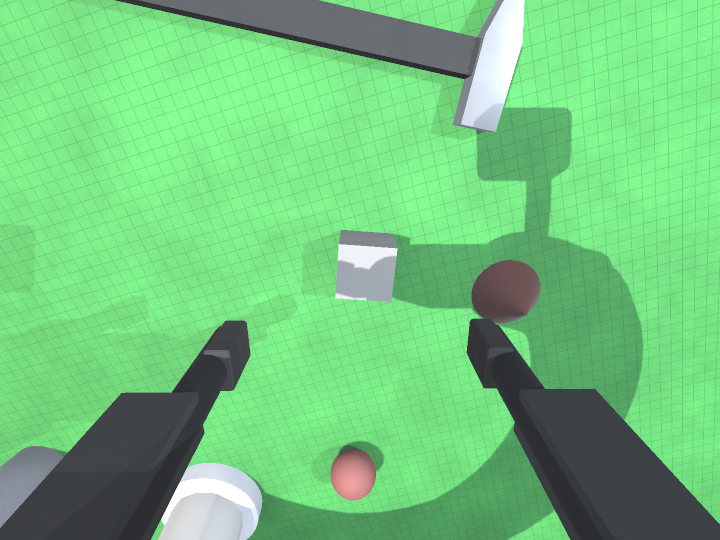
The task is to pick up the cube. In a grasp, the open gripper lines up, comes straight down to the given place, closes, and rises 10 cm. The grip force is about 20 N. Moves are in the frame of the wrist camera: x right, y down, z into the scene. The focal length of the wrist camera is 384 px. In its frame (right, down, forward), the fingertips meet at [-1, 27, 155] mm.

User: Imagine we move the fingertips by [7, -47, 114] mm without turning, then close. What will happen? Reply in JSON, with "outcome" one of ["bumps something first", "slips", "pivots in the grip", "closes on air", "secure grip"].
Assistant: {"outcome": "secure grip"}

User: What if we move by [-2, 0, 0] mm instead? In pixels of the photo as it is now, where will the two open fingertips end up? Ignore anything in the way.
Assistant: [244, 338] and [463, 336]

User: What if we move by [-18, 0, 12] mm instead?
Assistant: [214, 333] and [417, 332]
